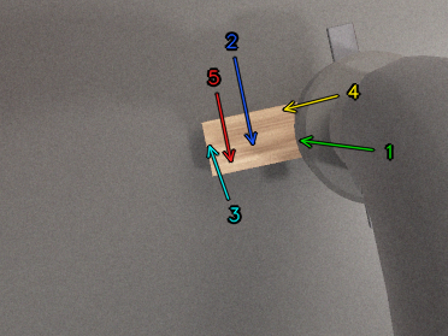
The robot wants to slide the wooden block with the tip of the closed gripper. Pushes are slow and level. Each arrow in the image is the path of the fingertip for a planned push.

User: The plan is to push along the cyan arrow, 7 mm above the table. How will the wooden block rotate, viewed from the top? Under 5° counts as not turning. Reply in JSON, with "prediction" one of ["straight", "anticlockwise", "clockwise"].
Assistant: {"prediction": "clockwise"}
